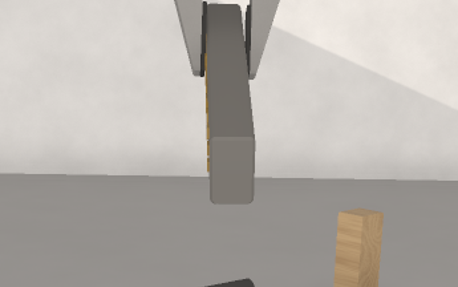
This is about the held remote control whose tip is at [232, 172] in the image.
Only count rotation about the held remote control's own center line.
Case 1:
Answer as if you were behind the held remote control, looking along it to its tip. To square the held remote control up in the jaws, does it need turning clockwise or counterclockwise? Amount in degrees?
Counterclockwise, 2.8°

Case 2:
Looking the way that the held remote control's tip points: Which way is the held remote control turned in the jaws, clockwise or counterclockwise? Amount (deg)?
Clockwise, 2.8°
